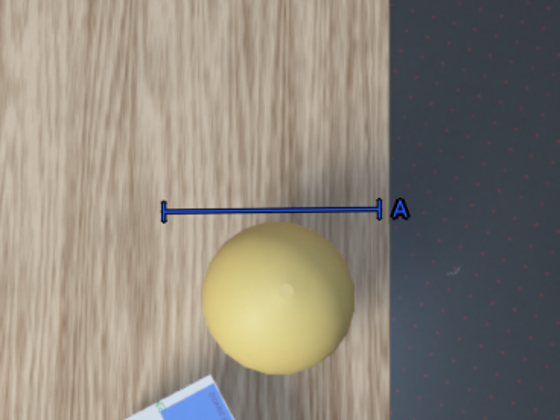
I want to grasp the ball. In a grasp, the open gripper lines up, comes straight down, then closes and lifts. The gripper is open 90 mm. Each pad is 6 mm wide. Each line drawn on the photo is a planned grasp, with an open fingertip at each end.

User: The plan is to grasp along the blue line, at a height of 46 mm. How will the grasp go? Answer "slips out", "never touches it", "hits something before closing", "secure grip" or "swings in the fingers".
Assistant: never touches it
